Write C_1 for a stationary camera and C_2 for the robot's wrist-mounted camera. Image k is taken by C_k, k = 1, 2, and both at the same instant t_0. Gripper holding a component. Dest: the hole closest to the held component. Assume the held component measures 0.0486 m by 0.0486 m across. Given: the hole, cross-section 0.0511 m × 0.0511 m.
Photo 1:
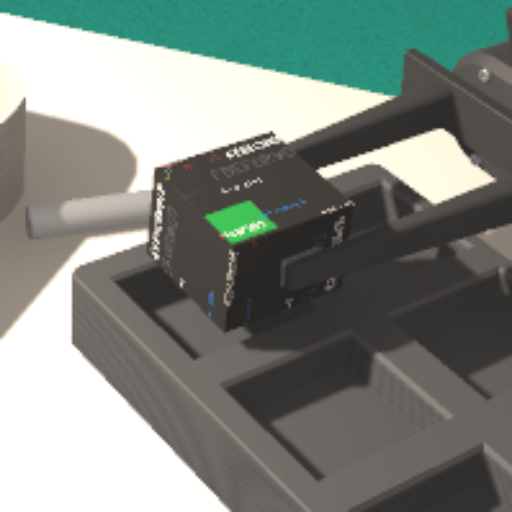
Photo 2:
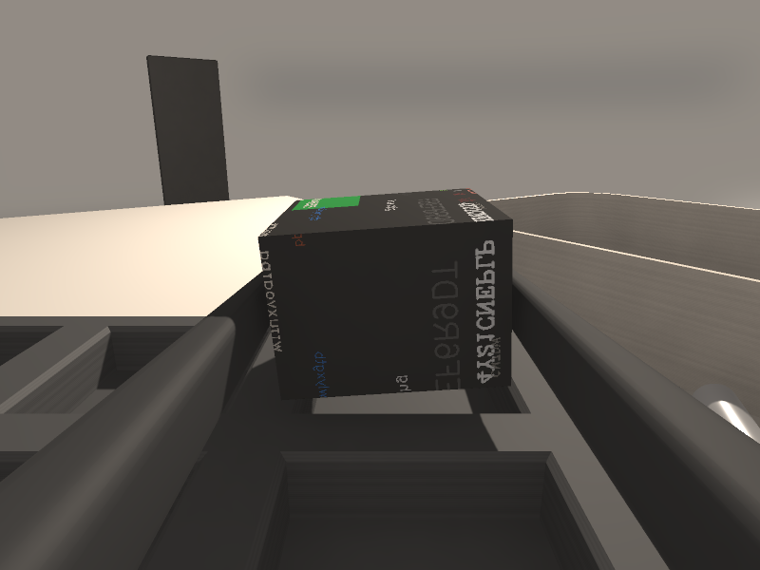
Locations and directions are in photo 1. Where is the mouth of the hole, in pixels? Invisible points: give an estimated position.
(216, 291)
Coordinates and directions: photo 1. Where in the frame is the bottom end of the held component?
(243, 269)
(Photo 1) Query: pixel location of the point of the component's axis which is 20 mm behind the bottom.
(249, 222)
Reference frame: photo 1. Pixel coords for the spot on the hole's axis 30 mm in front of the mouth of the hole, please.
(220, 218)
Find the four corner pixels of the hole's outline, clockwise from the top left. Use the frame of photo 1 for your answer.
(114, 277), (236, 233), (319, 305), (195, 356)
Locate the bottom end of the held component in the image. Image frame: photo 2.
(392, 345)
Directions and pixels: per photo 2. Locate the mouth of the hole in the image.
(405, 361)
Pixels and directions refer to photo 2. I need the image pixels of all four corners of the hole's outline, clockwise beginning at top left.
(321, 327), (480, 327), (523, 410), (298, 410)
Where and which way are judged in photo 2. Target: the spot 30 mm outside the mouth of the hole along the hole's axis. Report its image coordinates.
(407, 255)
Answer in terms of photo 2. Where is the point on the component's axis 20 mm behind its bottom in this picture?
(387, 270)
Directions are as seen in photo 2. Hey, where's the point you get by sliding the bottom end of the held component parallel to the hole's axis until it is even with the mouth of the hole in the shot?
(392, 375)
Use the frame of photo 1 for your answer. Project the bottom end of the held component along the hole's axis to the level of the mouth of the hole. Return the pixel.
(242, 289)
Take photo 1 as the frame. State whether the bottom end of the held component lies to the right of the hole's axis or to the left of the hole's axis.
Right
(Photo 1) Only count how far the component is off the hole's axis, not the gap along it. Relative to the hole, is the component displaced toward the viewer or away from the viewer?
Away from the viewer
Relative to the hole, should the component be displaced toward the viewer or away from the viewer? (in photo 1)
Toward the viewer
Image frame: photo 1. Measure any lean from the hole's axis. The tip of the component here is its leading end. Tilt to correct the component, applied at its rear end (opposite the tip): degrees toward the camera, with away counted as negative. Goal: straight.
-3°
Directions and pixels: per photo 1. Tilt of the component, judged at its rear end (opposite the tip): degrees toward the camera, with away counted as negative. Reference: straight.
3°
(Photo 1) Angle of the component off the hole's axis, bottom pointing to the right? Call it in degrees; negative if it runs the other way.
-3
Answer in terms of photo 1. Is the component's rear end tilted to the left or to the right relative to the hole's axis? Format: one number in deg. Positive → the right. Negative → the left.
3
